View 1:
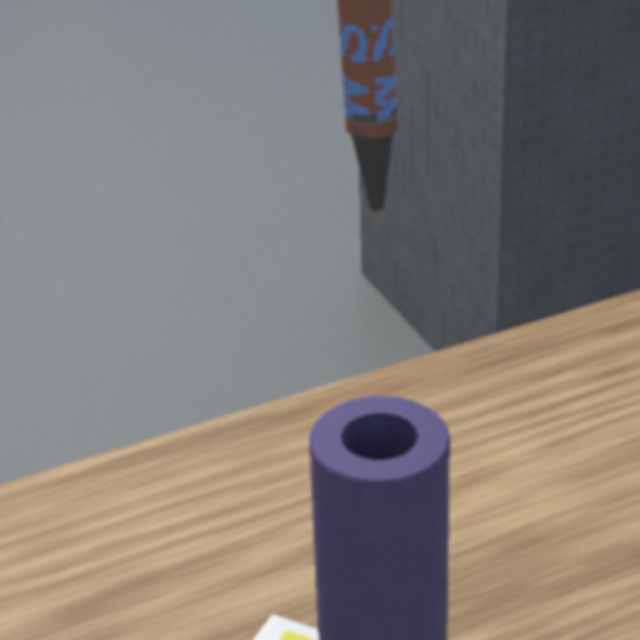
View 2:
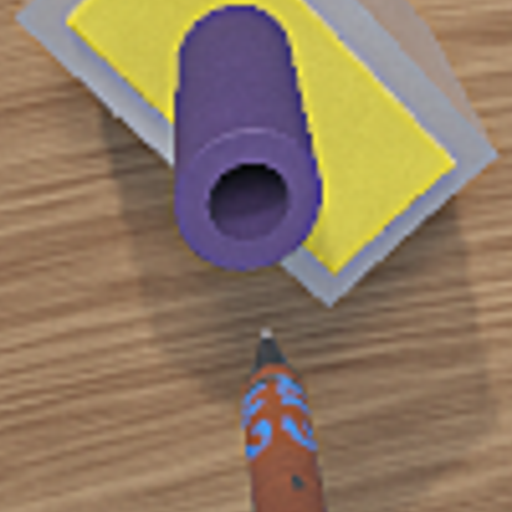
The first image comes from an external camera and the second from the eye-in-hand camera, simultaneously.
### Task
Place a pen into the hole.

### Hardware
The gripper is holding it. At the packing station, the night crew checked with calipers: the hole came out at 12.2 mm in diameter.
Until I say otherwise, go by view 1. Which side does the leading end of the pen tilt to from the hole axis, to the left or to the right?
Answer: Right
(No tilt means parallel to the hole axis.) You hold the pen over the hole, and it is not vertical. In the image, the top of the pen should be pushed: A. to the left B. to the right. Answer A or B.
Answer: B
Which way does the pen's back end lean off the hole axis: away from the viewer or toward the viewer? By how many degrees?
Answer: 2.0 degrees away
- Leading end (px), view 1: [378, 233]
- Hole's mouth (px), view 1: [379, 436]
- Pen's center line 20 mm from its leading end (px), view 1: [370, 106]
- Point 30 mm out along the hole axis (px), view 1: [376, 274]
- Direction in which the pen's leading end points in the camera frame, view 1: [0.04, 0.88, 0.48]
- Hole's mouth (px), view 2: [249, 201]
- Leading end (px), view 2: [265, 330]
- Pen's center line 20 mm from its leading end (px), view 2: [275, 409]
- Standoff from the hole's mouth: 37.5 mm
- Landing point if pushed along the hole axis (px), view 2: [249, 207]
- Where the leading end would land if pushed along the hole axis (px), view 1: [381, 439]
